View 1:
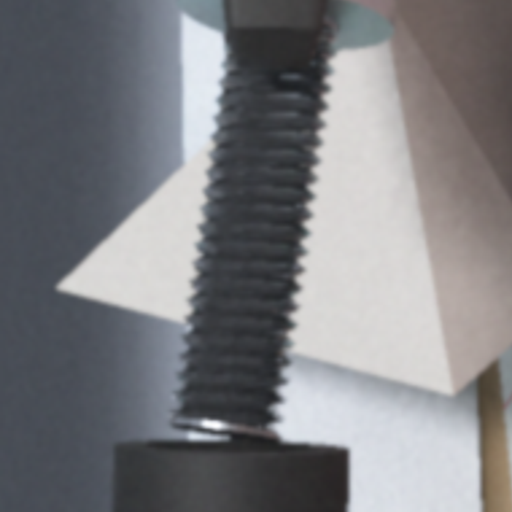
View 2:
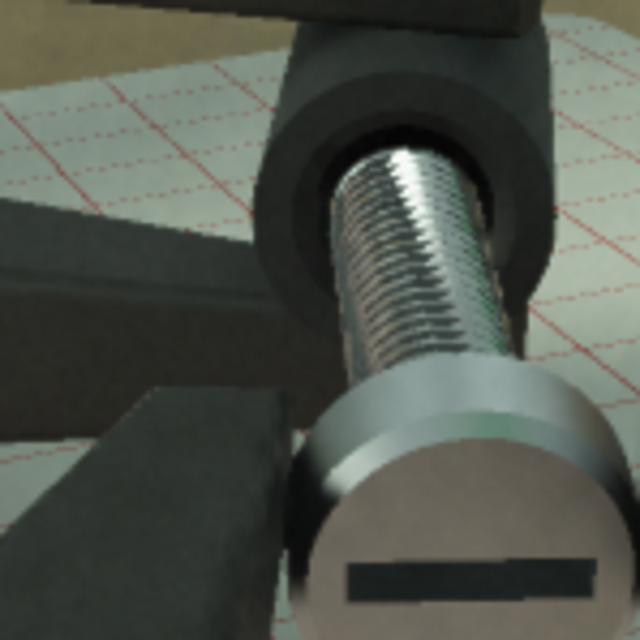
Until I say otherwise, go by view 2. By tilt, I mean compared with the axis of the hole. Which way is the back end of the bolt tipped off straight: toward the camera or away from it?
The back end is tipped away from the camera.
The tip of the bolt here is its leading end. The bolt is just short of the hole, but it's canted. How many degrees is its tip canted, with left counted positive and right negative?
+7°
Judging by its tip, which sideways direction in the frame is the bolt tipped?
Left
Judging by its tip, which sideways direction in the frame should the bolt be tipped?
Right
